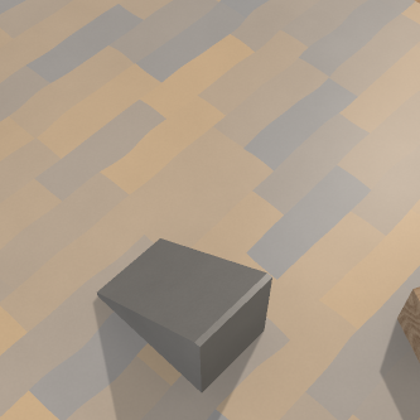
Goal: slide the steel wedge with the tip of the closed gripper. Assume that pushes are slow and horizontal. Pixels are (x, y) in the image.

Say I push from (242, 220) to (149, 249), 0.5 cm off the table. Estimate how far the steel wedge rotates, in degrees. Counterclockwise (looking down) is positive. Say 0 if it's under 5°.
32
